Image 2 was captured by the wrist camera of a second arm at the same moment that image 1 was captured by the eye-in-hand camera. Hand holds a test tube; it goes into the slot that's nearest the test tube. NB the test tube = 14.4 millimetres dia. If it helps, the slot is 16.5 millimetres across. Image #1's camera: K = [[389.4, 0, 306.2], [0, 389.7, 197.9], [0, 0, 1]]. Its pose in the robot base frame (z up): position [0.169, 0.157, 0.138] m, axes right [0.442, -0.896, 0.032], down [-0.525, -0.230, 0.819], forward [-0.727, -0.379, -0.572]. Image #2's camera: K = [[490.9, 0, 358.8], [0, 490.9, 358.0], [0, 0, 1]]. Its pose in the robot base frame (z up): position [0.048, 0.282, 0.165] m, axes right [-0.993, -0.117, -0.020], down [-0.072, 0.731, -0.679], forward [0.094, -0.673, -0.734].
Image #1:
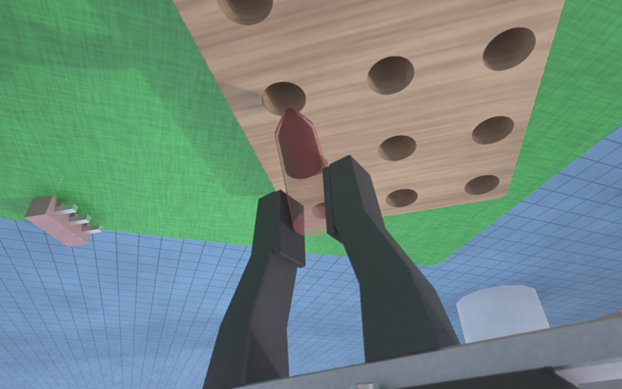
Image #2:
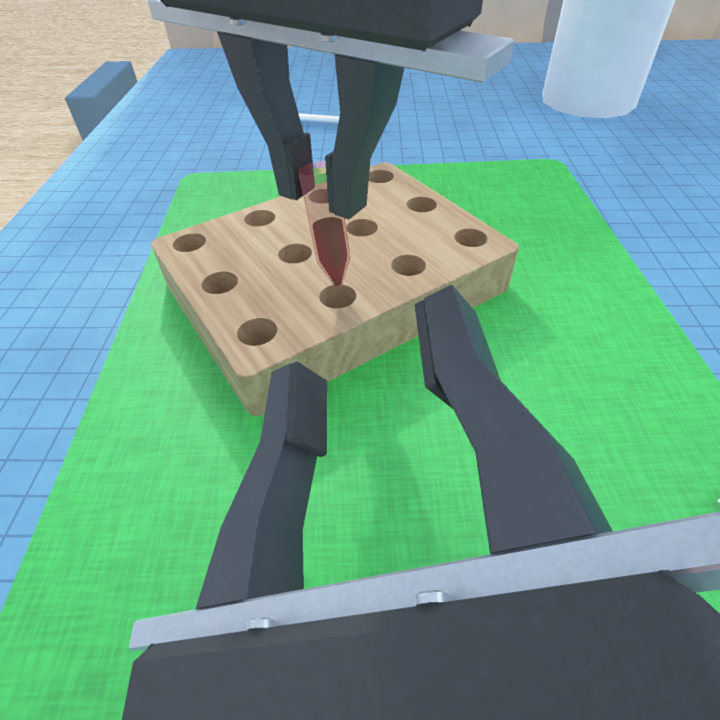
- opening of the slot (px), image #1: (283, 99)
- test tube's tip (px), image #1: (289, 109)
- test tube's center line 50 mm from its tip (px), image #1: (317, 219)
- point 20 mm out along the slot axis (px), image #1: (283, 139)
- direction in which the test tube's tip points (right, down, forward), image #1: [-0.19, -0.77, 0.61]
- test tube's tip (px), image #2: (338, 285)
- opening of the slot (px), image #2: (337, 296)
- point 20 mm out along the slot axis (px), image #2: (335, 258)
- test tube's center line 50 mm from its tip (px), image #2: (317, 170)
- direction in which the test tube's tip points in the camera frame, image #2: [0.13, 0.76, 0.63]
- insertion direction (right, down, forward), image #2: [0.02, 0.68, 0.73]
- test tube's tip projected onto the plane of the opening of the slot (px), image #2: (338, 292)
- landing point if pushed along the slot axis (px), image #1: (289, 101)
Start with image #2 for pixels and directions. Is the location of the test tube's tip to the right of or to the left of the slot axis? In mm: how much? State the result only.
right, 0.5 mm
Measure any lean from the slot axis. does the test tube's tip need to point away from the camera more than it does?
yes
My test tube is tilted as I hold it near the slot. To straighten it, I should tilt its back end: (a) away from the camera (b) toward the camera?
b
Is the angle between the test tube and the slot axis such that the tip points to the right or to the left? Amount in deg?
right, 5°
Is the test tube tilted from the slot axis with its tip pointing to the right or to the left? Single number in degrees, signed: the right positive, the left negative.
+5
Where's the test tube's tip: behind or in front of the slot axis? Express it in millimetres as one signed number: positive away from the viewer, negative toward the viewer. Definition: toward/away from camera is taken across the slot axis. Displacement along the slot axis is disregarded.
+2.1
